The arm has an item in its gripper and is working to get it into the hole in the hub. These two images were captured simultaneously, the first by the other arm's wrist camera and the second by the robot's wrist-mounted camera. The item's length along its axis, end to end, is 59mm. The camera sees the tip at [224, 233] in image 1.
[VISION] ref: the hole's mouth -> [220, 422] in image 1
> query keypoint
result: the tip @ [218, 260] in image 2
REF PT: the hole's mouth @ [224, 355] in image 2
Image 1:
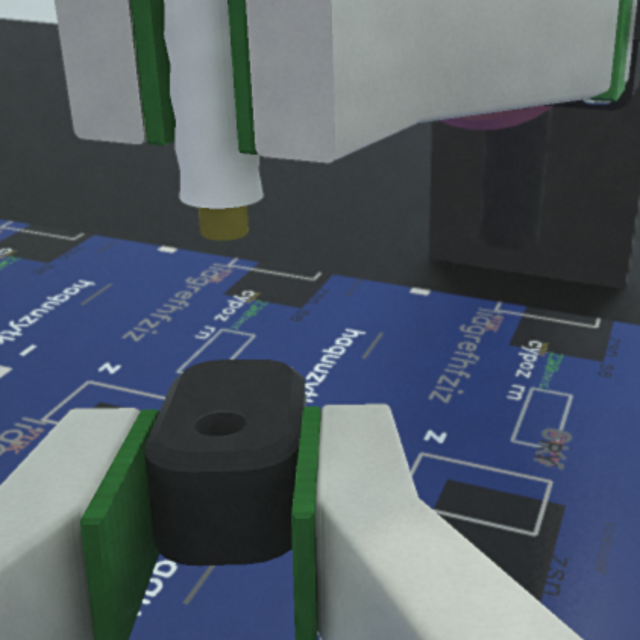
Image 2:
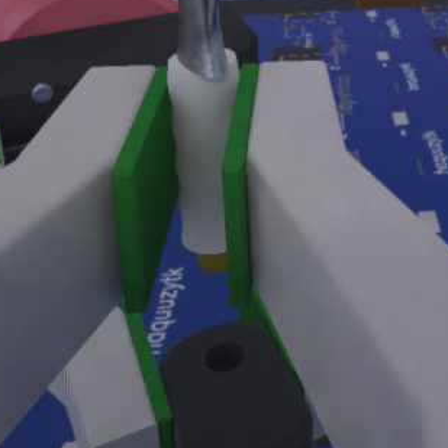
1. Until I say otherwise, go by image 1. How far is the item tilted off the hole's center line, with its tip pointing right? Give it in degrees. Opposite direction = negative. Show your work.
Tip at [224, 233]
20 mm back along its center line: [212, 71]
If it were straight, that would be at [214, 70]
The difference has a component of 2.1 px left
At about 8.69 px/mm, that's 2.1 / 8.69 = 0.2 mm
Its rear end leans asin(0.2 / 20) = 1° that way, so its tip points right
So: 1
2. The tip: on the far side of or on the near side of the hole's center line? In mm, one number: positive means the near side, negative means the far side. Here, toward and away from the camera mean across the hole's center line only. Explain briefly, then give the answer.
Image 1: tip at [224, 233], hole at [220, 422]
Image 2: tip at [218, 260], hole at [224, 355]
Let g be the gap along the axis, d the offset away from image 1's camera, and s the offset to the right in image 1
s ≈ 2.1 mm
In image 1 it looks 24.1 mm out along the axis: 0.88 g + 0.48 d = 24.1
In image 2 it looks 13.4 mm out along the axis: 0.72 g - 0.64 d - 0.27 s = 13.4
Solving: g = 24.3 mm, d = 5.6 mm
So: -5.6
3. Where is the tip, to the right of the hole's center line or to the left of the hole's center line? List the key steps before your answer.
Tip at [224, 233], hole at [220, 422]
Gap along the axis ≈ 24.4 mm
Pushed straight in, it lands at [235, 402]
Its miss has a component of 16.2 px right
Scale that way ≈ 7.58 px/mm
Offset = 16.2 / 7.58 = 2.1 mm
So: Right
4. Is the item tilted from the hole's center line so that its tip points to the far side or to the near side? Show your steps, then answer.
If it were straight, the item would be seen about 74° from end-on
It's seen about 71° from end-on
Its rear end leans 74 - 71 = 3° to the near side, so its tip points to the far side
So: Far side
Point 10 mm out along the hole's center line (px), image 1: [215, 354]
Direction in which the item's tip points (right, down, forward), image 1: [-0.03, 0.90, 0.43]
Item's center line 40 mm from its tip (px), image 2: [199, 17]
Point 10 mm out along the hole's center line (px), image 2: [220, 308]
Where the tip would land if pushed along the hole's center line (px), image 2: [227, 382]
